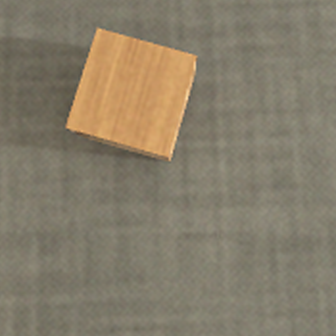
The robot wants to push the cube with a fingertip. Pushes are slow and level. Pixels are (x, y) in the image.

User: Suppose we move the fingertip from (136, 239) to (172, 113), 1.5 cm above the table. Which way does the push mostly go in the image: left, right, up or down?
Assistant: up

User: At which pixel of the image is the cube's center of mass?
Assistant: (135, 98)

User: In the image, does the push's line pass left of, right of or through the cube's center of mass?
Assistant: Right of it

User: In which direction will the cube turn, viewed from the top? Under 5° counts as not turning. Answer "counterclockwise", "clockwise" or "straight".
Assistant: counterclockwise
